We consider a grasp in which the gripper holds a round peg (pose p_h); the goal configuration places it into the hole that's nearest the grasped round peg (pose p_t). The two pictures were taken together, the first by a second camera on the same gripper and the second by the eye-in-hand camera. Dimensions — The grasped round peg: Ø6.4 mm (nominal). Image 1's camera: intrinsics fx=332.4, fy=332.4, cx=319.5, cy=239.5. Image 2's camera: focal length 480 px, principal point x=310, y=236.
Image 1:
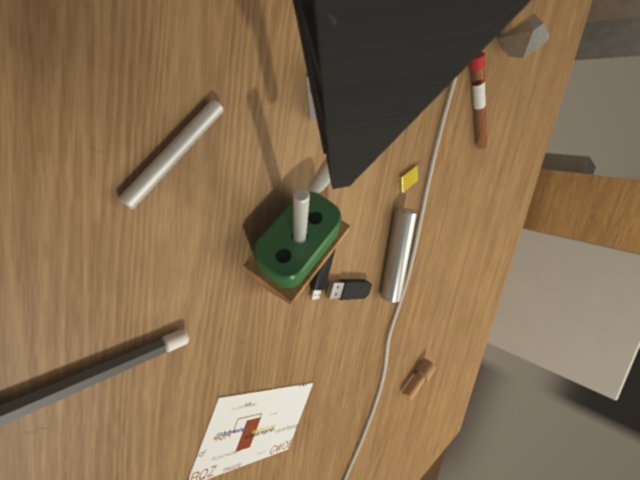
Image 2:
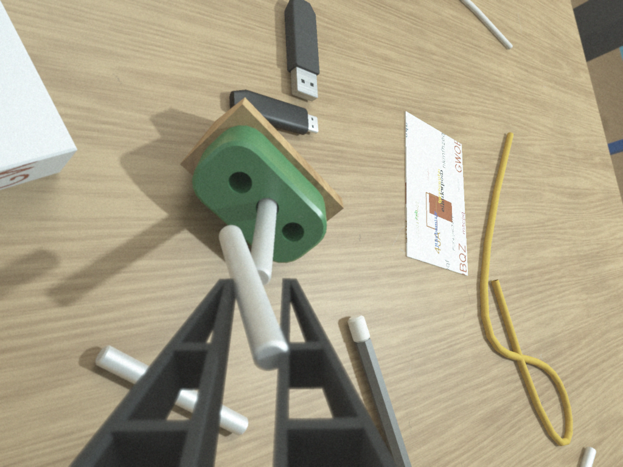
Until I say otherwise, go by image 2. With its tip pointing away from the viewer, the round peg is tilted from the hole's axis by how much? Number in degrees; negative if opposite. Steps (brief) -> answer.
Tip at x=230, y=235
50 mm back along its center line: x=265, y=340
If it were straight, that would be at x=198, y=369
The difference has a component of 34.0 px toward the viewer
At about 3.97 px/mm, that's 34.0 / 3.97 = 8.6 mm
Its rear end leans asin(8.6 / 50) = 10° that way, so its tip points away from the viewer
So: 10
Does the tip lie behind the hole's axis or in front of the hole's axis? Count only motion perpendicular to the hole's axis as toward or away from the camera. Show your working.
Image 2: tip at x=230, y=235, hole at x=240, y=182
Image 1: tip at x=317, y=185, hole at x=314, y=217
Let g be the gap along the axis, d the offset away from image 2's camera, and s the offset to the right in image 2
s ≈ 0.9 mm
In image 2 it looks 14.7 mm out along the axis: 0.42 g + 0.91 d - 0.01 s = 14.7
In image 1 it looks -0.9 mm across the axis (right is positive): -1.0 d + 0.04 s = -0.9
Solving: g = 33.0 mm, d = 0.9 mm
So: Behind
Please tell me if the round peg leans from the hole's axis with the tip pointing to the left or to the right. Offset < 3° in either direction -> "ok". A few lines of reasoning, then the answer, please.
Tip at x=230, y=235
50 mm back along its center line: x=265, y=340
If it were straight, that would be at x=198, y=369
The difference has a component of 58.1 px to the right
At about 5.38 px/mm, that's 58.1 / 5.38 = 10.8 mm
Its rear end leans asin(10.8 / 50) = 12° that way, so its tip points to the left
So: Left
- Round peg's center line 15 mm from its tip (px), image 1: x=325, y=173
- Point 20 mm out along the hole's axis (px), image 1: x=317, y=198
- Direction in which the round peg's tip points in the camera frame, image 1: [-0.22, 0.14, 0.96]
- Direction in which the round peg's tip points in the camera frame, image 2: [-0.28, -0.40, 0.88]
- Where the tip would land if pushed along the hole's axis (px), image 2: x=242, y=186
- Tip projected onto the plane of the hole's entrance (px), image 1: x=312, y=219
